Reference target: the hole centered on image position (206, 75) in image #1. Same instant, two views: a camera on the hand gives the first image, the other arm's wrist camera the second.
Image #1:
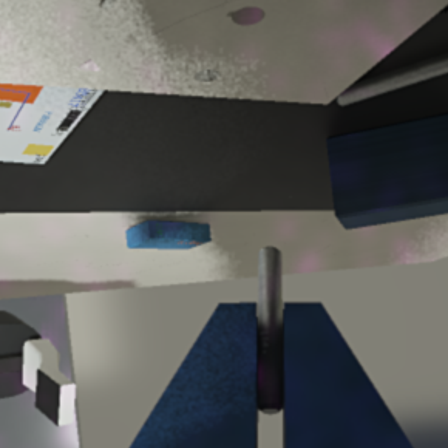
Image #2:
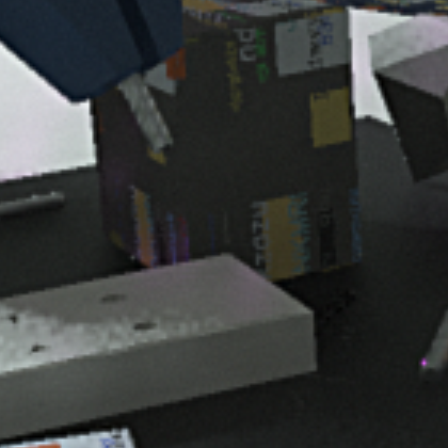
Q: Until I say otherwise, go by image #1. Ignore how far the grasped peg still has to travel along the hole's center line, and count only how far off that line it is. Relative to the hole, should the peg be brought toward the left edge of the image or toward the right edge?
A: It should be brought toward the left edge.
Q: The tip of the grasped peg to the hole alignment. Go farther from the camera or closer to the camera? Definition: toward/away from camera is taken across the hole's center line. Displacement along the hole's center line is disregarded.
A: Closer
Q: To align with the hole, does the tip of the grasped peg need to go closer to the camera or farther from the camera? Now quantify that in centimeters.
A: Closer, 0.16 cm
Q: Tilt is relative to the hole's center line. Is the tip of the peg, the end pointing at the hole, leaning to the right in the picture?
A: Yes
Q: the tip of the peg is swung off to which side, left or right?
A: right
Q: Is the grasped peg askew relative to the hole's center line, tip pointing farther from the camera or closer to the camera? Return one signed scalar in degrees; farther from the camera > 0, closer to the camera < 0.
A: 25
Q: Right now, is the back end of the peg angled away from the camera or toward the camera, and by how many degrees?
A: Toward the camera, 25 degrees
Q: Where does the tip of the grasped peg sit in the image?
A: [270, 250]
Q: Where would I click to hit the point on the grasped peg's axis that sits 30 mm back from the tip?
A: [270, 405]
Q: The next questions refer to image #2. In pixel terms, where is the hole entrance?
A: [144, 326]
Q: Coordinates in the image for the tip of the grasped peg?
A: [164, 150]
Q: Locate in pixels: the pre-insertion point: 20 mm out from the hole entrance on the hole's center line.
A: [134, 226]
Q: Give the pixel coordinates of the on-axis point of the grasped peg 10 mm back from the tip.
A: [140, 101]
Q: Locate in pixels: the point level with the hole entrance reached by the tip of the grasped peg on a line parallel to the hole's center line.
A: [180, 316]
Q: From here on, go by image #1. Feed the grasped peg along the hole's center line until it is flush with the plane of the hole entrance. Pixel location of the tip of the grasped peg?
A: [250, 74]
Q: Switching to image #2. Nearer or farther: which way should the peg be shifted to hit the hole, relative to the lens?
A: Nearer
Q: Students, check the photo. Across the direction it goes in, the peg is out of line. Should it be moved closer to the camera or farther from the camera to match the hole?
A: Closer
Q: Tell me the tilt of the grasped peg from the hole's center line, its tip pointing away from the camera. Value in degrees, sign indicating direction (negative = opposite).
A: -15
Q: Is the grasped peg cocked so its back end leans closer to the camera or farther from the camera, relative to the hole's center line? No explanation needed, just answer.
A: Farther
